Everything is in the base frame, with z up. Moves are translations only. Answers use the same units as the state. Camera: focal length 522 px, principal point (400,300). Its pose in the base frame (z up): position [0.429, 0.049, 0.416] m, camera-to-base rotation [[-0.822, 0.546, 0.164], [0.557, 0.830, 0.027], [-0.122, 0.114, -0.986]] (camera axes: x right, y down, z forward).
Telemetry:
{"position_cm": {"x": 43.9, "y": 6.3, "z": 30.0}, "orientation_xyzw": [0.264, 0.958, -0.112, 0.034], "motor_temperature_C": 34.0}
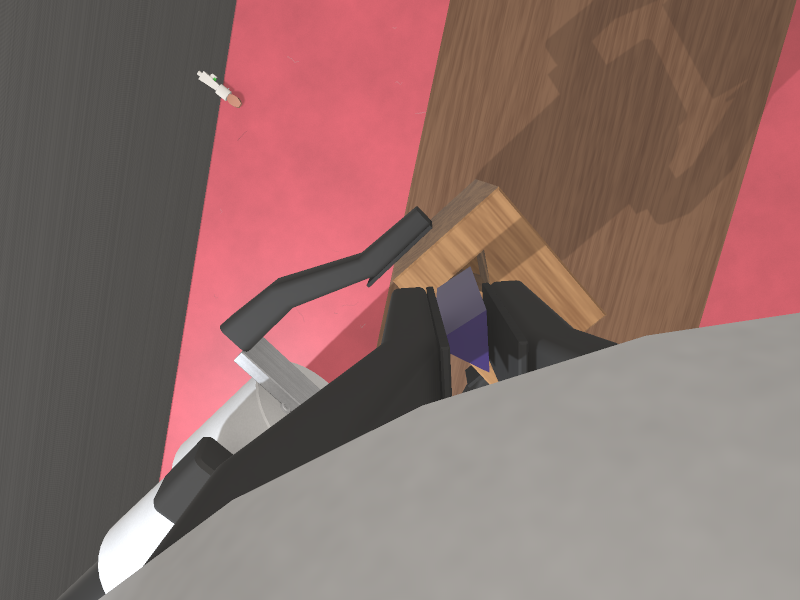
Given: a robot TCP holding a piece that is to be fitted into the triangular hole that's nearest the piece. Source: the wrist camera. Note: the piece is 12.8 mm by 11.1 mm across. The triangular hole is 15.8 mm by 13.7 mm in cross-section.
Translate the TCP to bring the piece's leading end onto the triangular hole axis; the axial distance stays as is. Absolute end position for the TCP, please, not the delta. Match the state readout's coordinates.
{"x": 43.3, "y": 6.4, "z": 30.0}
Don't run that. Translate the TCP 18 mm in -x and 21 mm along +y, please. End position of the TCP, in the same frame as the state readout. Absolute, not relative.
{"x": 42.1, "y": 8.4, "z": 30.0}
